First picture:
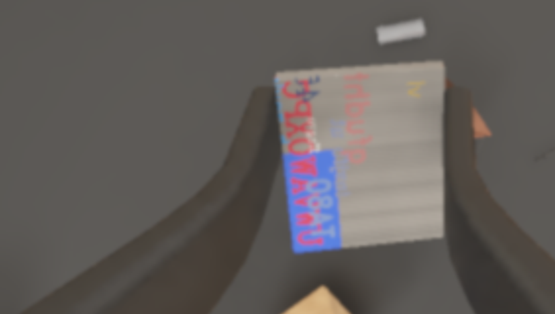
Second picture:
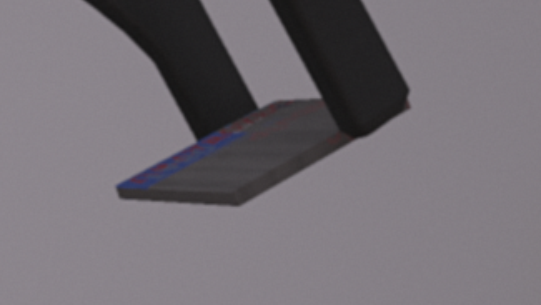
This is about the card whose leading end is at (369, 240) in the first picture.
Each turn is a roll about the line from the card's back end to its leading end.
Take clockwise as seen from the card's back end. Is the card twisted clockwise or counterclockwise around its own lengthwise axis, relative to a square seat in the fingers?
counterclockwise
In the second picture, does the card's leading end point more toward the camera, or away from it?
toward
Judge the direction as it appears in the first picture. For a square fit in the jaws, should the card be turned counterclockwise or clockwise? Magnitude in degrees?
8° clockwise
